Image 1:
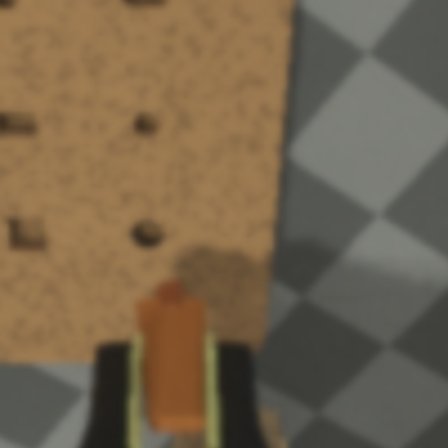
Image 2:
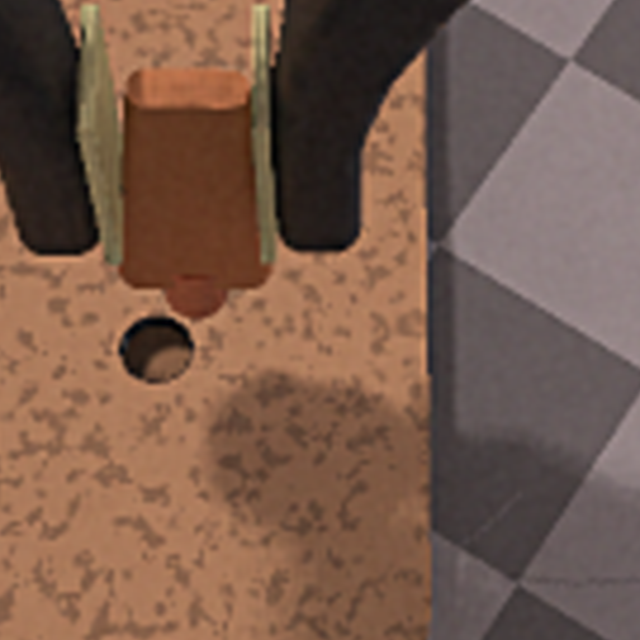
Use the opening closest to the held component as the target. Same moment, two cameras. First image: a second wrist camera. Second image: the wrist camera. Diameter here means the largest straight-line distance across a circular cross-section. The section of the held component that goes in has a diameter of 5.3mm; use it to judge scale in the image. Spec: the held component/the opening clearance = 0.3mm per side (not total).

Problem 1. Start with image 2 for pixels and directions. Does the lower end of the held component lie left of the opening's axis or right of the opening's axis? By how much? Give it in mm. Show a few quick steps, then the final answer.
Tip at [196, 291], opening at [156, 349]
Gap along the axis ≈ 16.8 mm
Pushed straight in, it lands at [204, 360]
Its miss has a component of 45.9 px right
Scale that way ≈ 11.51 px/mm
Offset = 45.9 / 11.51 = 4.0 mm
Answer: 4.0 mm right

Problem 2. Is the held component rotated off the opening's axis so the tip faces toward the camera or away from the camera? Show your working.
Tip at [196, 291]
30 mm back along its center line: [189, 125]
If it were straight, that would be at [179, 138]
The difference has a component of 11.8 px away from the camera
At about 12.5 px/mm, that's 11.8 / 12.5 = 0.9 mm
Its tail end leans asin(0.9 / 30) = 2° that way, so its tip points toward the camera
Answer: Toward

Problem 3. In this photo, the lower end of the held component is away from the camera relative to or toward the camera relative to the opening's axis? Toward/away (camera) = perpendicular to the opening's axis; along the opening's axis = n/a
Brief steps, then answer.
Image 2: tip at [196, 291], opening at [156, 349]
Image 1: tip at [170, 291], opening at [147, 234]
Let g be the gap along the axis, d the offset away from image 2's camera, and s the offset to the right in image 2
s ≈ 4.0 mm
In image 2 it looks 4.2 mm out along the axis: 0.35 g + 0.94 d - 0.02 s = 4.2
In image 1 it looks 9.8 mm out along the axis: 0.54 g - 0.83 d - 0.15 s = 9.8
Solving: g = 16.7 mm, d = -1.7 mm
Answer: Toward
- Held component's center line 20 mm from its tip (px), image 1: [173, 359]
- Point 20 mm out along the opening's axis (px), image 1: [146, 296]
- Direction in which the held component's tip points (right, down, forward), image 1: [-0.03, -0.60, 0.80]
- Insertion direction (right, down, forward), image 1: [-0.01, -0.63, 0.78]
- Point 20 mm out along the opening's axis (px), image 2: [143, 264]
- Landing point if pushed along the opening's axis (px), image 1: [169, 239]
